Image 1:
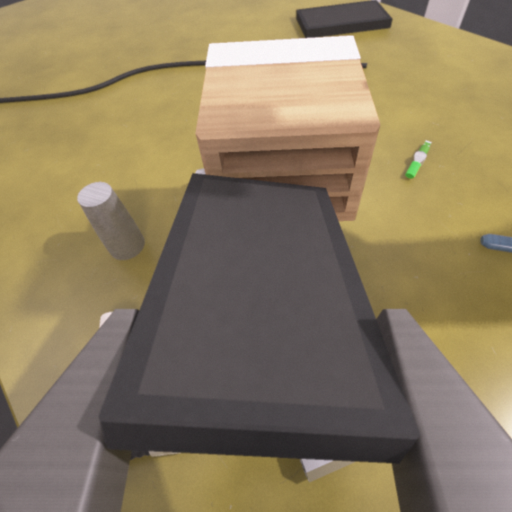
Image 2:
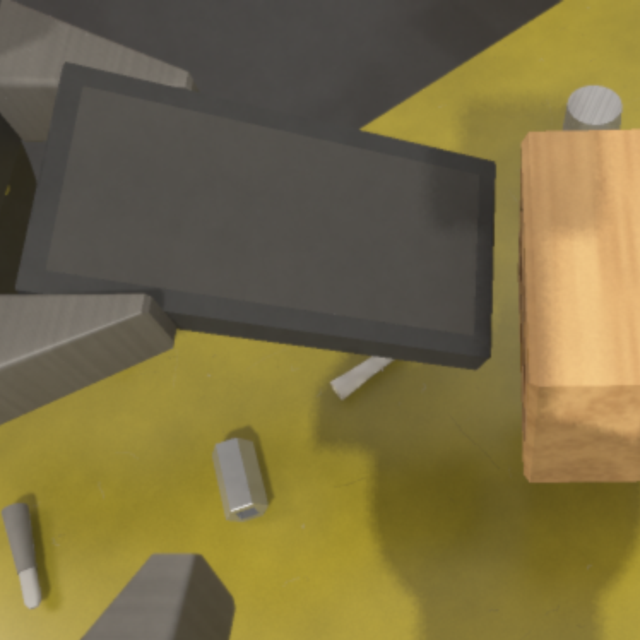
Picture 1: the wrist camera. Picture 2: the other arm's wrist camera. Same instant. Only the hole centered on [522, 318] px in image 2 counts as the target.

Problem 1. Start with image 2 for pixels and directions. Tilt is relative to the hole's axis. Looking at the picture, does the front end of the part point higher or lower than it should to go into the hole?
lower
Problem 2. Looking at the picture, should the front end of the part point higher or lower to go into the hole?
higher
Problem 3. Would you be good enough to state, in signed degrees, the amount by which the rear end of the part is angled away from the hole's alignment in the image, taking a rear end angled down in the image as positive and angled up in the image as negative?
-10°
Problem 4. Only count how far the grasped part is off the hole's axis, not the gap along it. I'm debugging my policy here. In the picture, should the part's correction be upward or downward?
Downward
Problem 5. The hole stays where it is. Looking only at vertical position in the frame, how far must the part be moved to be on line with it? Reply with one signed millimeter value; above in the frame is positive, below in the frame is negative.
-14.4 mm
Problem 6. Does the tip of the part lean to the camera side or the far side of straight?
It leans to the far side, by 18°.
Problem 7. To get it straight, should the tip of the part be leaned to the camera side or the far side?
Lean it 18° to the camera side.
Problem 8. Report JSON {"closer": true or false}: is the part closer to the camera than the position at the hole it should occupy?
{"closer": false}
